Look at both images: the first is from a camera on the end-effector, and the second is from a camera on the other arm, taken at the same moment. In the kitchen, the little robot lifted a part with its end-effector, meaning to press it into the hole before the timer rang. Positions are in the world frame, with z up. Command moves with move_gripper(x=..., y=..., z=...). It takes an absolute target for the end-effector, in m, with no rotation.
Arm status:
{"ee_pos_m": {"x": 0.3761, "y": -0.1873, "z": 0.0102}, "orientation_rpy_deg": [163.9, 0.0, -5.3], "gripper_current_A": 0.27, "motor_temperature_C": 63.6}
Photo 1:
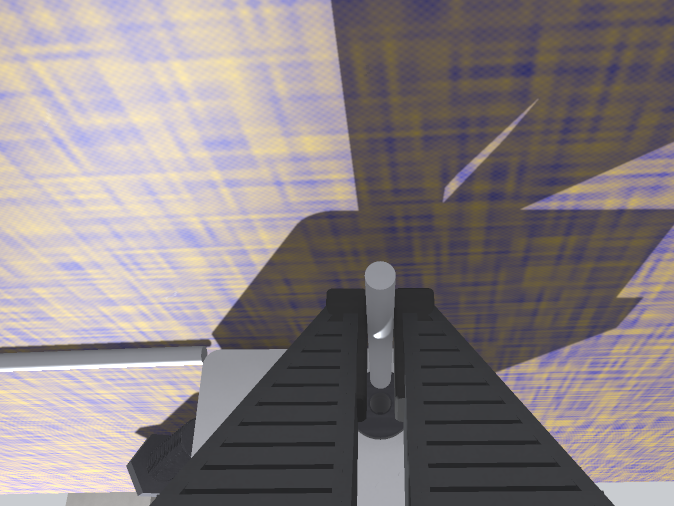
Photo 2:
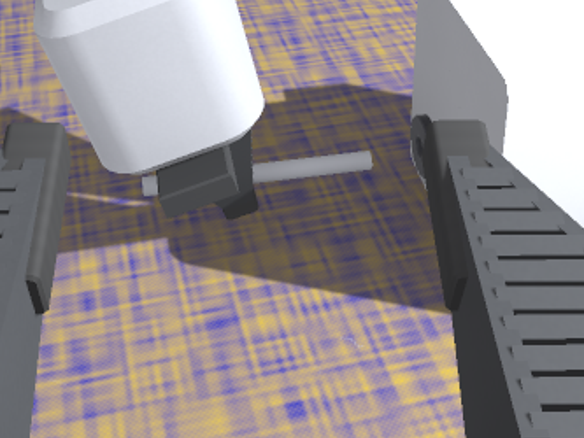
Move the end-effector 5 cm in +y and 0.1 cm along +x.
move_gripper(x=0.3771, y=-0.1373, z=0.0102)
